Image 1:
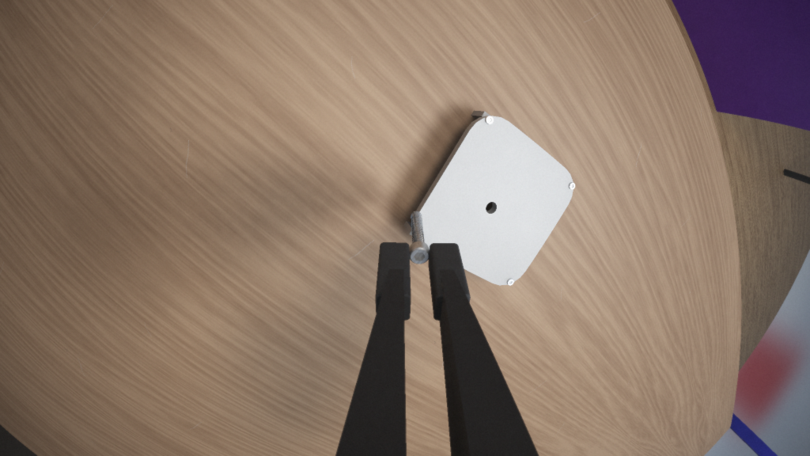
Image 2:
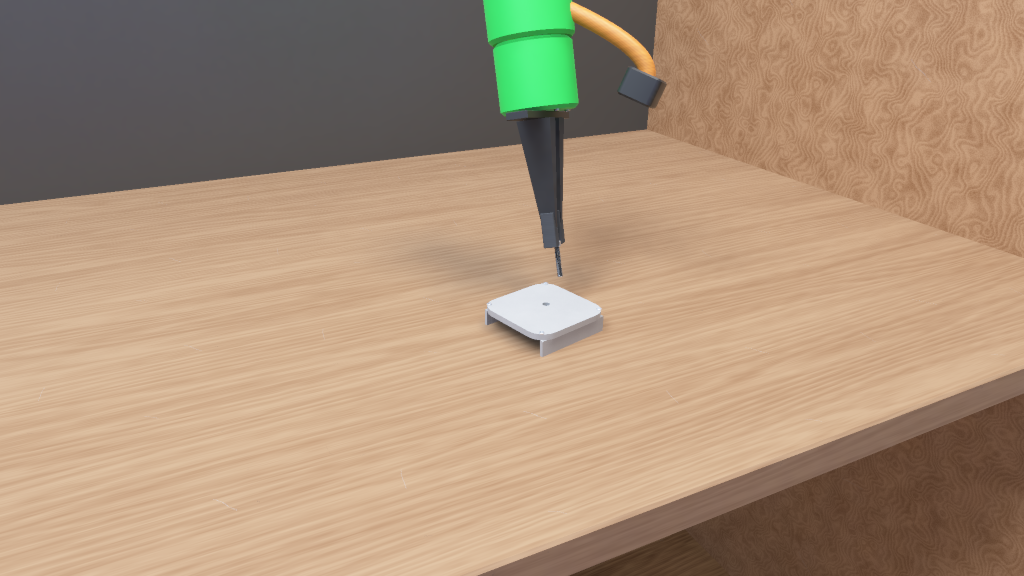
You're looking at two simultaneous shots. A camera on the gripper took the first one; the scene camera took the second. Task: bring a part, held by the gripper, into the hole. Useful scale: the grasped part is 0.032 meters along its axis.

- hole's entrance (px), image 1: x=491, y=207
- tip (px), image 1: x=416, y=215
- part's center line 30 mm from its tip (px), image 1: x=419, y=254
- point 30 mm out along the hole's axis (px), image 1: x=520, y=227
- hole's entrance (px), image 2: x=546, y=304
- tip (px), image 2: x=560, y=276
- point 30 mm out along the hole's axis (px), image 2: x=547, y=271
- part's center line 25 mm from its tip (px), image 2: x=557, y=248
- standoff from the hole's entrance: 8 mm
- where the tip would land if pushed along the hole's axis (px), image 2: x=559, y=284
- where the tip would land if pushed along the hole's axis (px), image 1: x=412, y=210
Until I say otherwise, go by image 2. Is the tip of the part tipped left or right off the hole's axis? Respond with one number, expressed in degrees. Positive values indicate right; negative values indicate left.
8.1
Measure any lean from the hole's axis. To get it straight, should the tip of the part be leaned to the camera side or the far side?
Lean it 13.8° to the far side.
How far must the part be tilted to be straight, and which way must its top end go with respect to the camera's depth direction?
13.8 degrees, top end toward the camera
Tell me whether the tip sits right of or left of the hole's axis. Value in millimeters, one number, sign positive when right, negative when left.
11
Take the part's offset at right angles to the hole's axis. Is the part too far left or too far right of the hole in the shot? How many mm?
Right, 11 mm
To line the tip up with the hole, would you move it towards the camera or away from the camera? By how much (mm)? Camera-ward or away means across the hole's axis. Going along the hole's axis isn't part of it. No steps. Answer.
towards, 40 mm
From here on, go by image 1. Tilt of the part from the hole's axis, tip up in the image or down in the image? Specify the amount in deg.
up, 11.2°
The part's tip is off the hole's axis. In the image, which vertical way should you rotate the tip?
Down
